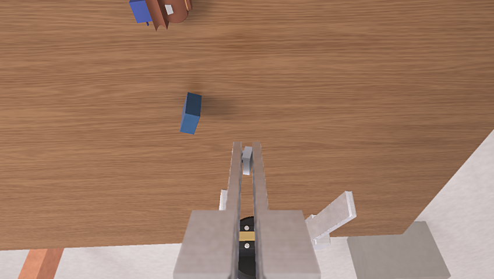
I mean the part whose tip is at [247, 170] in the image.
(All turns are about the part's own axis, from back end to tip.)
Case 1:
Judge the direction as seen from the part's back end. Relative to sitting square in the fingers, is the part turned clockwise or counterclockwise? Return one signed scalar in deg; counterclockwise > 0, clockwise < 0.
-11
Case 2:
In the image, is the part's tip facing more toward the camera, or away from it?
Away
